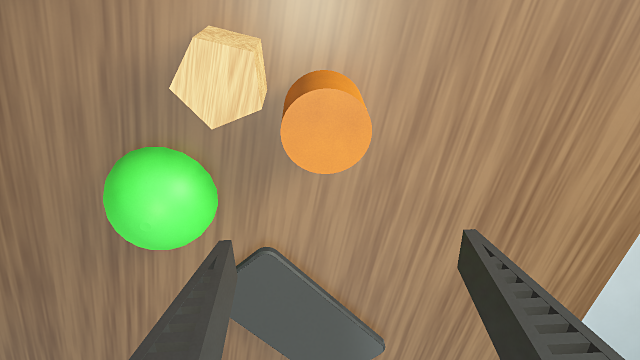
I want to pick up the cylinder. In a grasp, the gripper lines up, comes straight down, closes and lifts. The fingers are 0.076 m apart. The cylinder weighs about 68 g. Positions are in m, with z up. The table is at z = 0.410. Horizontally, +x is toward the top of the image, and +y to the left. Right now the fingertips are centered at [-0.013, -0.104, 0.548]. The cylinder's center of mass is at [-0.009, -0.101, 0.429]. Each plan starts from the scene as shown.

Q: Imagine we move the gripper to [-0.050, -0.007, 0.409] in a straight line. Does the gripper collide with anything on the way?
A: Yes.

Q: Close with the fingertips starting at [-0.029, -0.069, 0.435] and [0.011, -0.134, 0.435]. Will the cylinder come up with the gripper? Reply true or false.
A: true

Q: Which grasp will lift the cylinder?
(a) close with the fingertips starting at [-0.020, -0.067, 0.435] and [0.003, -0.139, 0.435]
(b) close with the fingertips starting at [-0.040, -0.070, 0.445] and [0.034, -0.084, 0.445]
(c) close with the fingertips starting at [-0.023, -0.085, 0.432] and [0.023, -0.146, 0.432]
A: (a)

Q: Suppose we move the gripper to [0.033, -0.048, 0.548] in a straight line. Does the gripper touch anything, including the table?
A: No.

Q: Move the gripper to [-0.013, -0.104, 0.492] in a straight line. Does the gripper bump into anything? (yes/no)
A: no

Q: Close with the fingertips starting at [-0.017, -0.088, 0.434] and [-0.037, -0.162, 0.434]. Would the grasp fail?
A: Yes.

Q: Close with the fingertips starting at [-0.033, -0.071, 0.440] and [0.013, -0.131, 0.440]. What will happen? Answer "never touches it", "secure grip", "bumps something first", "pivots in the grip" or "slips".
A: secure grip

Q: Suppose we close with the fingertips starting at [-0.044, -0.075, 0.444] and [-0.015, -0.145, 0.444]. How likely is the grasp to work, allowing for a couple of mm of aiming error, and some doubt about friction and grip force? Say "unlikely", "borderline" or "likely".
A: borderline

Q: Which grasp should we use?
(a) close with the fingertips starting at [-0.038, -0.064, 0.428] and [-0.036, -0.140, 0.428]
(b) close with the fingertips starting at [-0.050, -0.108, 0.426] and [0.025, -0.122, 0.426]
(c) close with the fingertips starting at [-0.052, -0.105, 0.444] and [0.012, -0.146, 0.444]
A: (b)

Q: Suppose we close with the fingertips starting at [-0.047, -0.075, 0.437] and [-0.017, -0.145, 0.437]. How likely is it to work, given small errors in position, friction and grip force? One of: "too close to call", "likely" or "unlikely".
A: unlikely

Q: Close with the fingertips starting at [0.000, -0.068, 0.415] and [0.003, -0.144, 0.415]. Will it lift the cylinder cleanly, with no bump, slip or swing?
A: No
